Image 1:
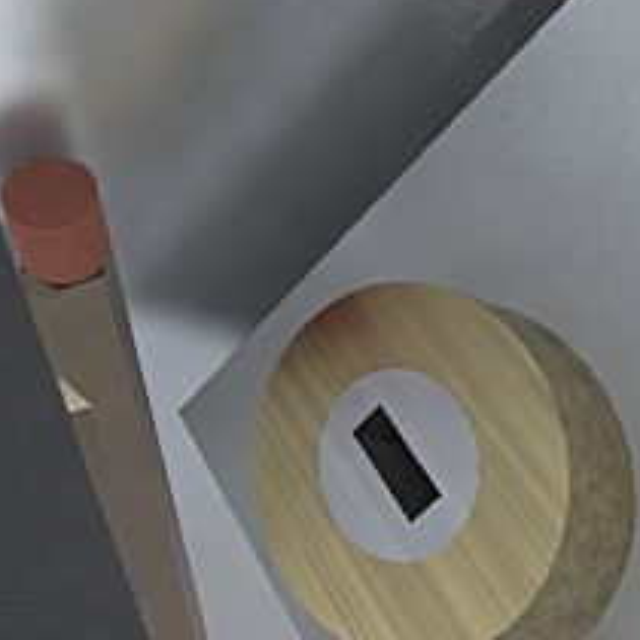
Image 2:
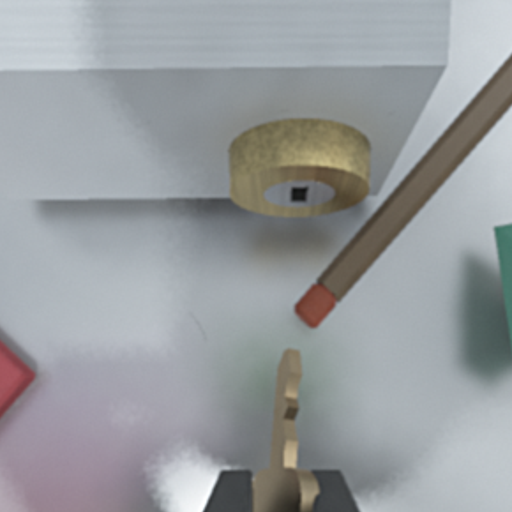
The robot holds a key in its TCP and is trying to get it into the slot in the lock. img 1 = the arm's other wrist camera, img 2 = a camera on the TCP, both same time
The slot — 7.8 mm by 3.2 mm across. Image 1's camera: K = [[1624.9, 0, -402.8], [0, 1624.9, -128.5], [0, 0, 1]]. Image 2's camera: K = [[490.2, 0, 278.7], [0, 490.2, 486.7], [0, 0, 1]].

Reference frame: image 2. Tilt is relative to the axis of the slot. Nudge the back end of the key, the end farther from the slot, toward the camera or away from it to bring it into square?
Away from it

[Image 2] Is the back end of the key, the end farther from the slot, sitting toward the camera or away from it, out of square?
Toward the camera
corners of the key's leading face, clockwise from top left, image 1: [90, 356], [122, 346], [131, 380], [98, 389]
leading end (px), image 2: [291, 350]
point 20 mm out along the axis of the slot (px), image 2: [299, 308]
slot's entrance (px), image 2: [299, 194]

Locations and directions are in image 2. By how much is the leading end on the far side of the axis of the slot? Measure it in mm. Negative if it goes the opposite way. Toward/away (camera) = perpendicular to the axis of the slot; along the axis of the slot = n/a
-1

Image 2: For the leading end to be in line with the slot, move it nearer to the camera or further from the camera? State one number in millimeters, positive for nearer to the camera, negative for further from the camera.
-1
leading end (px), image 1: [110, 368]

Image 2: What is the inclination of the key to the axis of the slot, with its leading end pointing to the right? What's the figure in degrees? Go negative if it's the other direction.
5

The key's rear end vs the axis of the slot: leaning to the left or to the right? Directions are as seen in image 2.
left
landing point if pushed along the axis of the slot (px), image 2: [291, 193]
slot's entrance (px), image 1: [395, 462]
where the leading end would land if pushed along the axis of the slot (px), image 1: [413, 455]
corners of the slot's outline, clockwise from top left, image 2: [291, 186], [309, 186], [306, 201], [290, 202]

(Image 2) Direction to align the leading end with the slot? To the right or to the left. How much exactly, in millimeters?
right, 1 mm

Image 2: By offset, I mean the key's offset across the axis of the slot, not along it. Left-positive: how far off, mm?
1 mm
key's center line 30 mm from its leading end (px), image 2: [279, 503]

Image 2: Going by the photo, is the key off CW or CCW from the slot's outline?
It's off 24° CW.

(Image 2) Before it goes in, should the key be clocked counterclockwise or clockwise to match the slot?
counterclockwise
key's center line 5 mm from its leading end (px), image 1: [63, 362]
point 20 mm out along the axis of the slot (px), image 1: [183, 402]
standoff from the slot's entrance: 28 mm

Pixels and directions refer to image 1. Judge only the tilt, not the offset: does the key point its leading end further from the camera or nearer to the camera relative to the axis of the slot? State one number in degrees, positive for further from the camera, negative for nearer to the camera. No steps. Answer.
15
